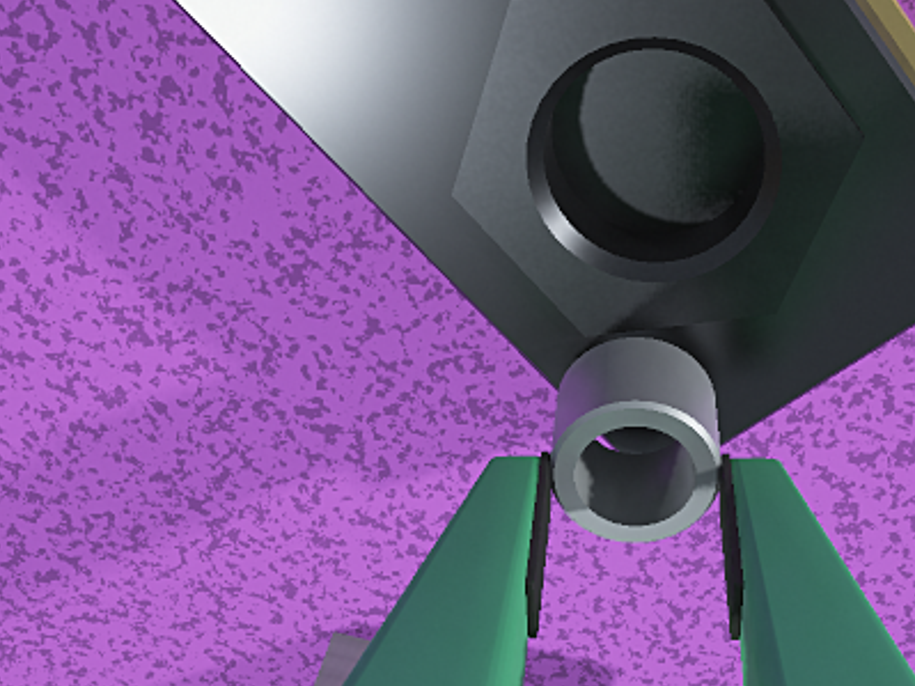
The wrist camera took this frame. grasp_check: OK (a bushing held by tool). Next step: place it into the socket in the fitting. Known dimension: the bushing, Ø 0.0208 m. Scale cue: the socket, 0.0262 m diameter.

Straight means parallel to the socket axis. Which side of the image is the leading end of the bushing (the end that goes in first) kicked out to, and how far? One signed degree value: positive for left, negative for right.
3°
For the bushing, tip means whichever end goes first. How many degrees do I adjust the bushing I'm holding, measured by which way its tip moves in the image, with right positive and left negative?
3°
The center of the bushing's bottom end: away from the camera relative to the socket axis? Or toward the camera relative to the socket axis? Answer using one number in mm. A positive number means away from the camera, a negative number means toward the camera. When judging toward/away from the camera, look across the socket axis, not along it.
32
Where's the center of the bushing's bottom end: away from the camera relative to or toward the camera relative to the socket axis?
away
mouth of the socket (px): (653, 167)
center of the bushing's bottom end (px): (636, 407)
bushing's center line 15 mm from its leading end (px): (635, 473)
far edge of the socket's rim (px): (642, 268)
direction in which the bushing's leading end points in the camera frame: [0.00, -0.56, 0.83]
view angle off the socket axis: 22°
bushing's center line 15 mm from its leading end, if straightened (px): (629, 475)
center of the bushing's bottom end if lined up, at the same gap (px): (652, 174)
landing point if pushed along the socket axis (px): (636, 398)
